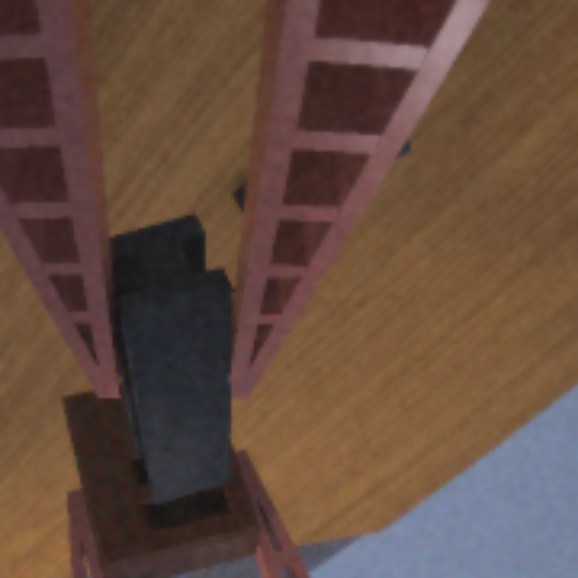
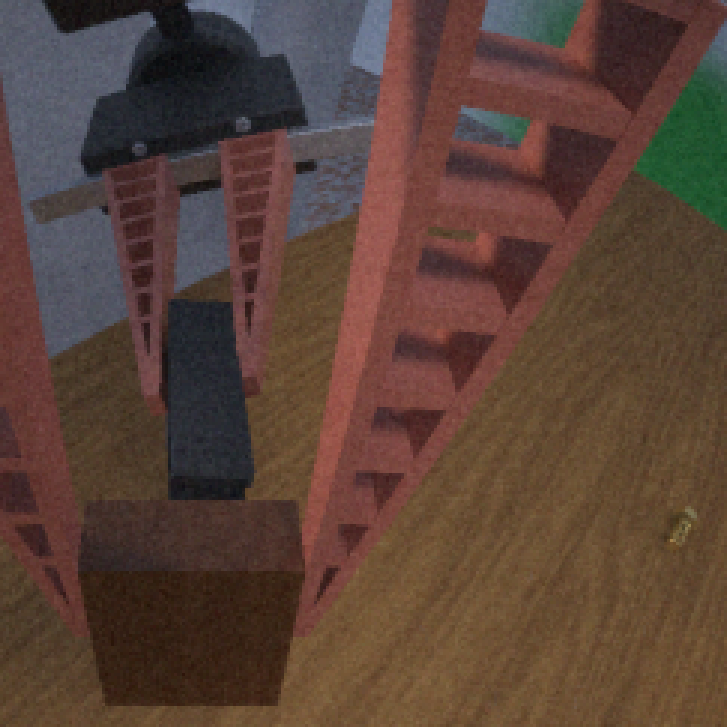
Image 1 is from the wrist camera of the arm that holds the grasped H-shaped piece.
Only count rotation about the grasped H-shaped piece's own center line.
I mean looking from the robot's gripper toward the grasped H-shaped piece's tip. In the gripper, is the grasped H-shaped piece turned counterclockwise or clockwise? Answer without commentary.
Counterclockwise
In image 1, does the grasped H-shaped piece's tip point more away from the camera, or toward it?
Away
